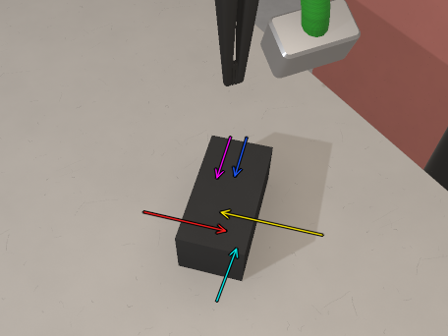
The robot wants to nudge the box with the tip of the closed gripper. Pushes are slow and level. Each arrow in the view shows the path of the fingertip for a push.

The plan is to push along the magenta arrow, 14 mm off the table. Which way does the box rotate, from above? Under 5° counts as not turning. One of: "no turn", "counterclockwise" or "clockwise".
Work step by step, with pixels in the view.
The push goes from [230, 137] to [217, 177].
In the view, it goes mostly down.
The center of mass is at [226, 205].
The push's line passes left of the center of mass.
Pushing down, left of the center of mass, turns it counterclockwise.
Answer: counterclockwise
